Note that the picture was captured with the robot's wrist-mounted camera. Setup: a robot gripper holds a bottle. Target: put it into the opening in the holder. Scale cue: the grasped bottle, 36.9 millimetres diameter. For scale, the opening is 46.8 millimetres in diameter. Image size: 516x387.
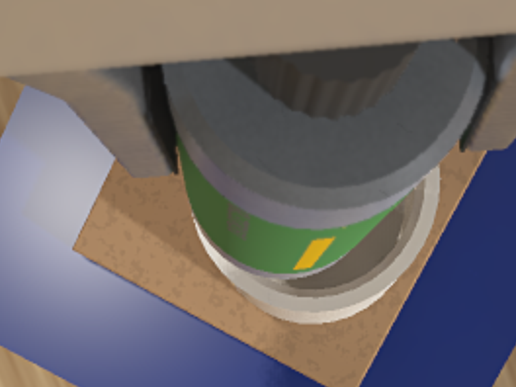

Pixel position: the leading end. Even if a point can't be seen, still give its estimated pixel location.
[281, 183]

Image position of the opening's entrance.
[313, 184]

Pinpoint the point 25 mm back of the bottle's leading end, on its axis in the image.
[292, 149]

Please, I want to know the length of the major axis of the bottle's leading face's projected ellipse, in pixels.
176

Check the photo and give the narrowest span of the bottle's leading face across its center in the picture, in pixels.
168

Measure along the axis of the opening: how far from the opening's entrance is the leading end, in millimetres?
Hard to tell when looking along the axis: about 29 to 51 mm. A side view would settle it.

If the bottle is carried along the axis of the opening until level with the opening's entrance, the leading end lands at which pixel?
[286, 213]

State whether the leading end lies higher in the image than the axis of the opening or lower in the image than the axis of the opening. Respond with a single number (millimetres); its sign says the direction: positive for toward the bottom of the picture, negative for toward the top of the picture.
+6.3

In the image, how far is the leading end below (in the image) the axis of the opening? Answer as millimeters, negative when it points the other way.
+6.3

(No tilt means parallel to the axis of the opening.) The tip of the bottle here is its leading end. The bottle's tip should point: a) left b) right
b

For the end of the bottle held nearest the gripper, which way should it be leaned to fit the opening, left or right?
left

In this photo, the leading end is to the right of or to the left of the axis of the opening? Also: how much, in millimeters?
6.3 mm left
